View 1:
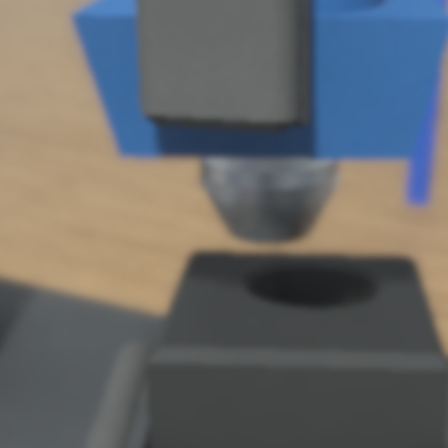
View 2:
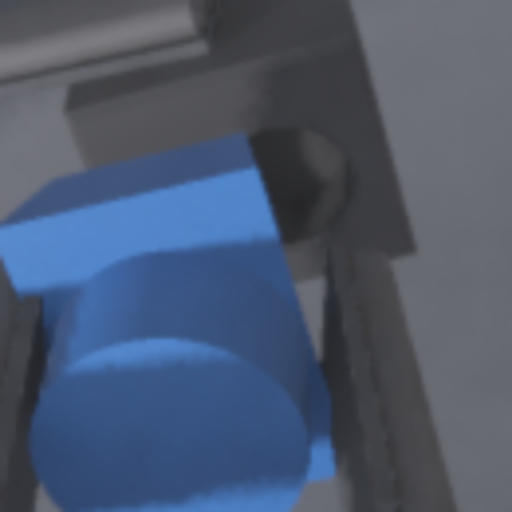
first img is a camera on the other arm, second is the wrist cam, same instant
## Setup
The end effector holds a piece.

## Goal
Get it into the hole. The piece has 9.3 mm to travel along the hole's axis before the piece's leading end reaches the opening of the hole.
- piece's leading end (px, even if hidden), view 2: [195, 217]
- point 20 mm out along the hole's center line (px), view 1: [318, 118]
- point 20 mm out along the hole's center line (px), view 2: [298, 289]

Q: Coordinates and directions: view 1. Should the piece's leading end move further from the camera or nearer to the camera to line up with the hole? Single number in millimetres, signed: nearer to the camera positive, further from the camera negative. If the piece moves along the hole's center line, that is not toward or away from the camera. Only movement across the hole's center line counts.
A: -9.4

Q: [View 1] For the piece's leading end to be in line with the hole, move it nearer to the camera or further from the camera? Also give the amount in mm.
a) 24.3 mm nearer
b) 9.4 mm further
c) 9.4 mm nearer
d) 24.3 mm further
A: b
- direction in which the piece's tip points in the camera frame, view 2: [0.06, -0.45, 0.89]
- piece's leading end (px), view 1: [270, 230]
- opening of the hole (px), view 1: [313, 282]

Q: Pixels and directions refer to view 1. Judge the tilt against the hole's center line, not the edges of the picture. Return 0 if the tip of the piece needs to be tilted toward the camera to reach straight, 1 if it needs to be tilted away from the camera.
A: 0

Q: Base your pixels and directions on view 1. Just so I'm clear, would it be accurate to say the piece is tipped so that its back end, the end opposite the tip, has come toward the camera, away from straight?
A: Yes

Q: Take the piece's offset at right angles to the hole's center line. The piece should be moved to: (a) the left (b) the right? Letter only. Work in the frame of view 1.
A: b

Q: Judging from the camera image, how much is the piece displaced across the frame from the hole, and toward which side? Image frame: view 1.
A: 5.1 mm toward the left
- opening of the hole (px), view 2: [285, 190]
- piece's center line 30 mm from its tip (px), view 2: [175, 395]
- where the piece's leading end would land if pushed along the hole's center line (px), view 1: [268, 309]
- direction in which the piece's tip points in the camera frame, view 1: [-0.01, 0.94, 0.33]
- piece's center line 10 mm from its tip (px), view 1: [269, 141]
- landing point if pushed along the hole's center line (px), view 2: [195, 175]

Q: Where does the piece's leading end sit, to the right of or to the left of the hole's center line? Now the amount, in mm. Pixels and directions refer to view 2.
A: left, 10.3 mm

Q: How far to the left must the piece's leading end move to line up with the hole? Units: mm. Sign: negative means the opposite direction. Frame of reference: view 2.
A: -10.3
